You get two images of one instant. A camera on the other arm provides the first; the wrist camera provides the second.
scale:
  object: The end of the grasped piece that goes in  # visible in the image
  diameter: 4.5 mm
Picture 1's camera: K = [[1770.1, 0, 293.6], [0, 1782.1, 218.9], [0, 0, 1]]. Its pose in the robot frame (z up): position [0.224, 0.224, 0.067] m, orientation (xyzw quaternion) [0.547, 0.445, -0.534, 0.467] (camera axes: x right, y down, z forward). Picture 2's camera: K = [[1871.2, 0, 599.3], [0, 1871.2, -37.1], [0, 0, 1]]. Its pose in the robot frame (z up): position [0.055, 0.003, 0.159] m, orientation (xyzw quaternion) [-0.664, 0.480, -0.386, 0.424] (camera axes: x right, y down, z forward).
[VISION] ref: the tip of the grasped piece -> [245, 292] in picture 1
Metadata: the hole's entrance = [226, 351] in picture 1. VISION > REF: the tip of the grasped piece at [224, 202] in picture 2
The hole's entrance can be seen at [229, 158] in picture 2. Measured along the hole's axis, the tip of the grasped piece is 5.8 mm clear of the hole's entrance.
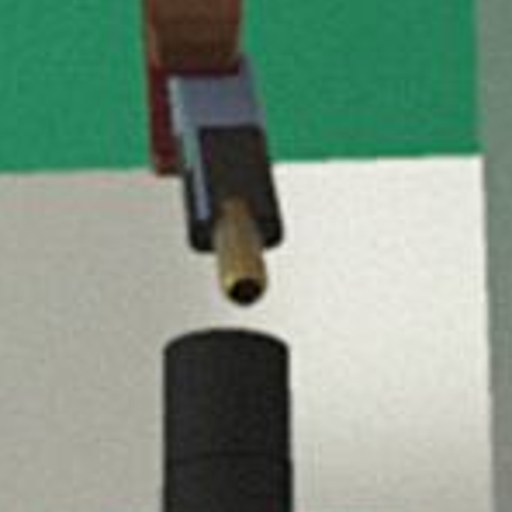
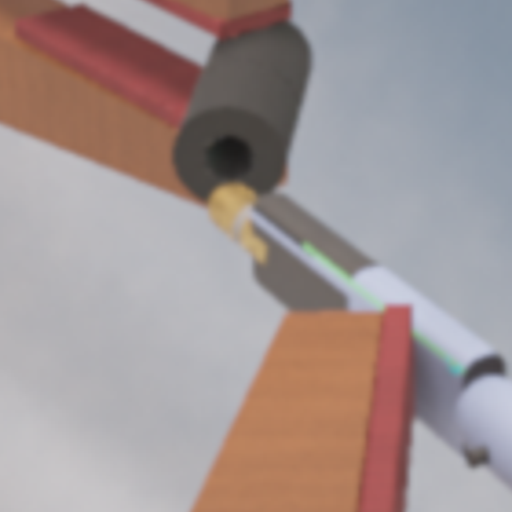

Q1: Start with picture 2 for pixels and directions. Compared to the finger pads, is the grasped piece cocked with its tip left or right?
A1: Left
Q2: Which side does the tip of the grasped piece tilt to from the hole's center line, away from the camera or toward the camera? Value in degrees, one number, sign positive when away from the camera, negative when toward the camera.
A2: 15.5
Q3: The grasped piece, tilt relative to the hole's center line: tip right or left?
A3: Left
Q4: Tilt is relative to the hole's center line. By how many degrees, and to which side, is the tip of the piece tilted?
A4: 30.5° to the left
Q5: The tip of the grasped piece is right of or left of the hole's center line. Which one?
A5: Right
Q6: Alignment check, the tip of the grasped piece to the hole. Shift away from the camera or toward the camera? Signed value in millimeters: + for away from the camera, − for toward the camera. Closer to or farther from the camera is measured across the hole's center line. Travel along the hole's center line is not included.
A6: -2
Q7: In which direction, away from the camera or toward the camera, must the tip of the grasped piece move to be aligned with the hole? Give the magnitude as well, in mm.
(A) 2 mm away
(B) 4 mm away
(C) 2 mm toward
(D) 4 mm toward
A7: C
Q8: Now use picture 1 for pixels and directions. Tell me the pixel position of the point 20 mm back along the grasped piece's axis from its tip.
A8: [228, 182]
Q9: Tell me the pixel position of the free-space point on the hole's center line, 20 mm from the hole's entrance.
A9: [225, 148]
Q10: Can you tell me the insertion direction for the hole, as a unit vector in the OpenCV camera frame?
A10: [0.02, 0.90, -0.44]
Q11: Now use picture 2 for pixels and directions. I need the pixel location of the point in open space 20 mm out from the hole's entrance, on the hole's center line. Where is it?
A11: [195, 261]
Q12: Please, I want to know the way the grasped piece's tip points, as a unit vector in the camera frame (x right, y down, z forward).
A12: [-0.59, -0.25, 0.77]
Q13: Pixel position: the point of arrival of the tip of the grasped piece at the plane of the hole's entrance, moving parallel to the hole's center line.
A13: [233, 174]
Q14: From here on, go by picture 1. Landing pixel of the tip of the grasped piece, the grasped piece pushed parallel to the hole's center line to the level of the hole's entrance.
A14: [246, 353]
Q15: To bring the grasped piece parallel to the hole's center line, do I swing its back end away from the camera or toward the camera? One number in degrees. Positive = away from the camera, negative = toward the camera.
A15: -33.6
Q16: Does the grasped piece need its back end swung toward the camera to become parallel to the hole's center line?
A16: Yes
